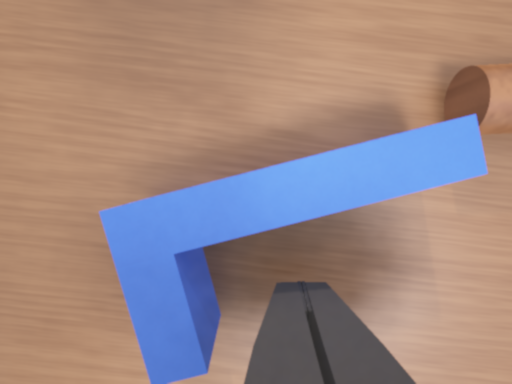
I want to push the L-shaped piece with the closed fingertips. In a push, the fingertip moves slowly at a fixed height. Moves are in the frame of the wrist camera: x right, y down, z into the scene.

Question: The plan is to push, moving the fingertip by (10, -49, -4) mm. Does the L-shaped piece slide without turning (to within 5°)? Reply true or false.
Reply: false

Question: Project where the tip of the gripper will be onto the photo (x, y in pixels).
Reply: (330, 151)

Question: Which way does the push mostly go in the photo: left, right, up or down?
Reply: up

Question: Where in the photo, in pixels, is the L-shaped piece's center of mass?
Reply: (258, 216)

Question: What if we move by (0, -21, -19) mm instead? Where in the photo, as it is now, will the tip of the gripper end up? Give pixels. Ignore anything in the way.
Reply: (309, 242)
